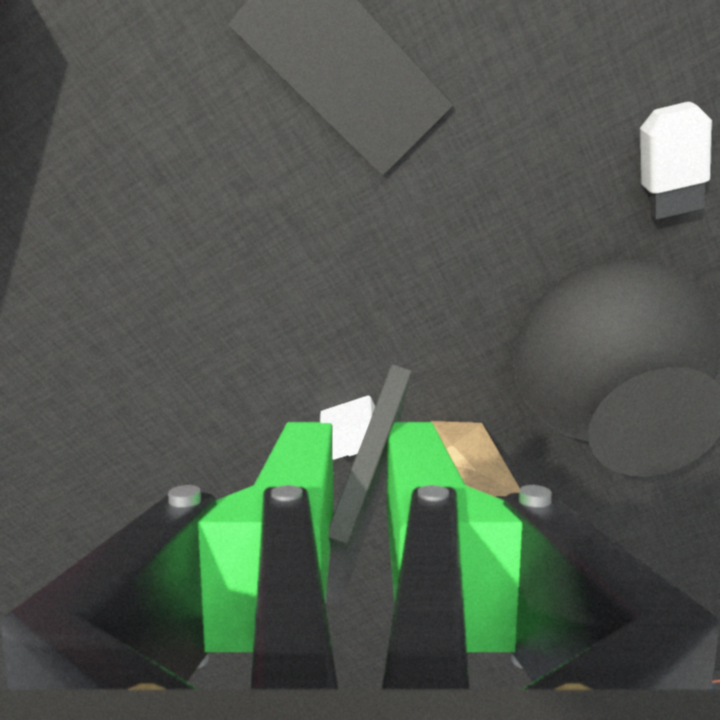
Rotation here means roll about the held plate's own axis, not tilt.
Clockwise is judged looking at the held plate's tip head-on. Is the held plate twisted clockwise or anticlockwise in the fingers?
anticlockwise
